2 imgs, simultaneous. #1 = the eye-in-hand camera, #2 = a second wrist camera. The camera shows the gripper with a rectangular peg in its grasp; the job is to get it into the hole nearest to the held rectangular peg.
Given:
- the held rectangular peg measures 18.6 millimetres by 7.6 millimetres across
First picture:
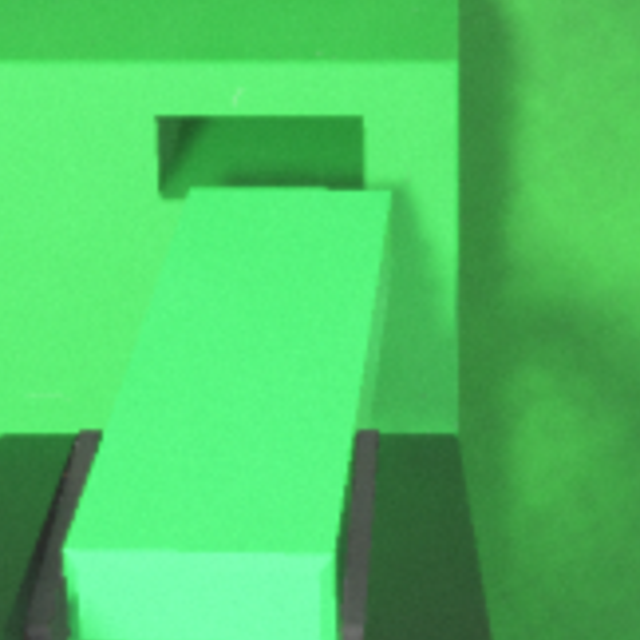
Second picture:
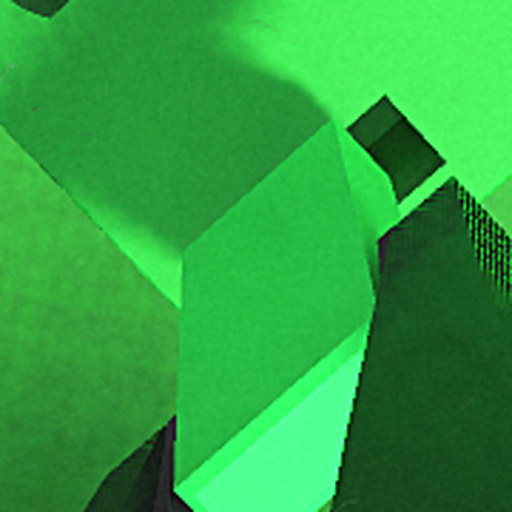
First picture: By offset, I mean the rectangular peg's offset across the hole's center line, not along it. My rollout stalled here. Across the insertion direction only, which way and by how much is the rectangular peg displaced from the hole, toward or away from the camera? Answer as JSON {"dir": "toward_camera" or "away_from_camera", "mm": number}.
{"dir": "away_from_camera", "mm": 3}
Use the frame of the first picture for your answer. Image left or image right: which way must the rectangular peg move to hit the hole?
Image left
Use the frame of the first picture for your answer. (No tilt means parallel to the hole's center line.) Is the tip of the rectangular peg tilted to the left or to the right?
The tip is tilted to the right.
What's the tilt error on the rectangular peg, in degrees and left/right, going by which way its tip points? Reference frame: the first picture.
2° right
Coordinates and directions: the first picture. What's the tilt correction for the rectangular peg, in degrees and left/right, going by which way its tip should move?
2° left
